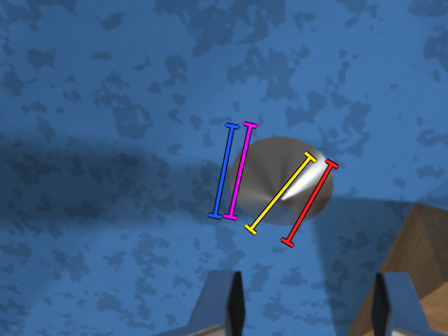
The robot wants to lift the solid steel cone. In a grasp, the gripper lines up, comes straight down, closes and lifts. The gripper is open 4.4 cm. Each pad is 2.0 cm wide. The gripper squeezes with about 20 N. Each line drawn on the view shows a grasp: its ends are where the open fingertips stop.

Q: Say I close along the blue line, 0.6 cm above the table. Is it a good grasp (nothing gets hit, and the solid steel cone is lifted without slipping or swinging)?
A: No
